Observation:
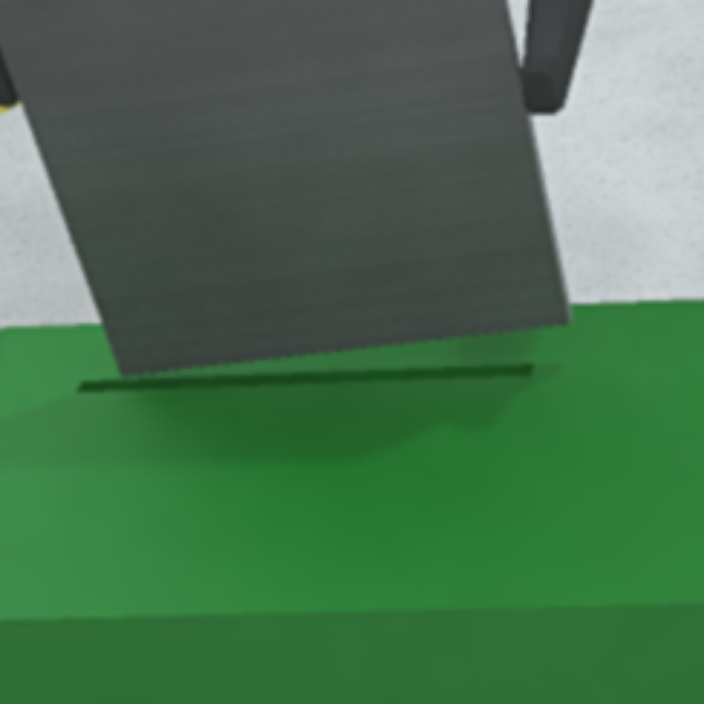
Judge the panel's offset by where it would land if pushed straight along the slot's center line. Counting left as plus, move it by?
6.0 mm
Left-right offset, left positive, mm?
-6.0 mm
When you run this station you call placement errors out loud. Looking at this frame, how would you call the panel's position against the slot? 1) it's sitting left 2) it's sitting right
2
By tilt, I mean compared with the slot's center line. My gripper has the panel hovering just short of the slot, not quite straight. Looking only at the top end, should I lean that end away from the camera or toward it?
Away from the camera.
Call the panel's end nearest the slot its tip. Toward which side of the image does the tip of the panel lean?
Right
